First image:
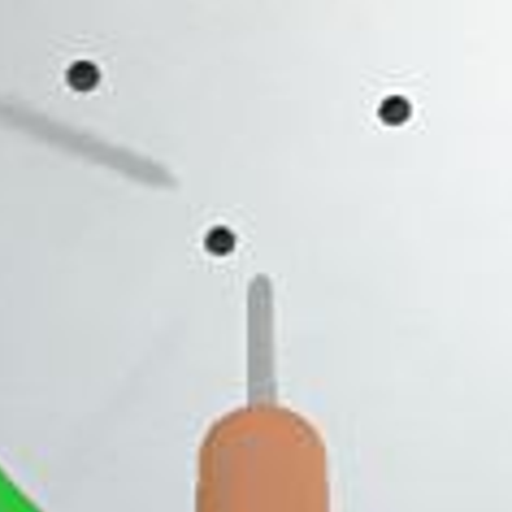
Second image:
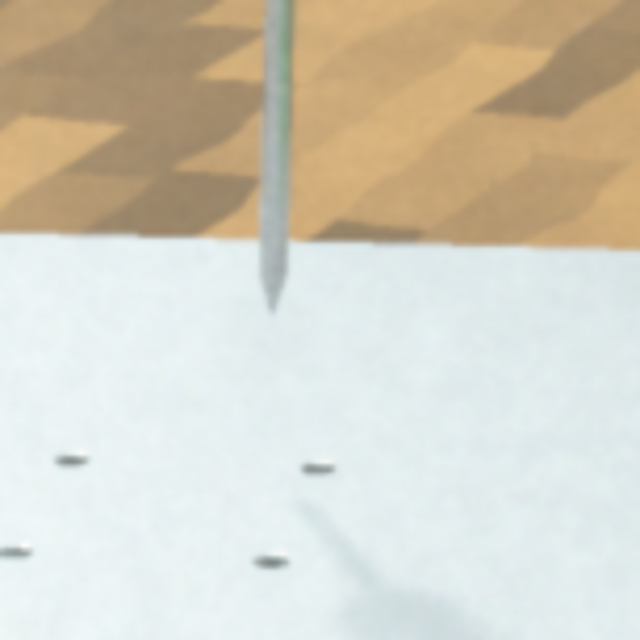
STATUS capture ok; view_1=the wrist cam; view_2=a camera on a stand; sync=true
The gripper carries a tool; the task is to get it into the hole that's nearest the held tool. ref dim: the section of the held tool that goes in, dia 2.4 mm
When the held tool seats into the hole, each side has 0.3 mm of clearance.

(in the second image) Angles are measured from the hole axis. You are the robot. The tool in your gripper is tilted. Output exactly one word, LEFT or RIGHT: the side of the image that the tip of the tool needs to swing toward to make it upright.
RIGHT

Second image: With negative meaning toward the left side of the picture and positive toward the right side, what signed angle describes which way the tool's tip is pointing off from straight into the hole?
-3°

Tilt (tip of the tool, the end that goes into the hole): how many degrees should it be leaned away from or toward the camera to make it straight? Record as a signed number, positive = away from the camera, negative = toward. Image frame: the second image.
-5°

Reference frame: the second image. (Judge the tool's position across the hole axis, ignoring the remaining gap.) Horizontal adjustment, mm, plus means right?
3.4 mm

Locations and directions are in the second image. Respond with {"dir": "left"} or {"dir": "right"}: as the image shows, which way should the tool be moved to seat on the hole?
{"dir": "right"}
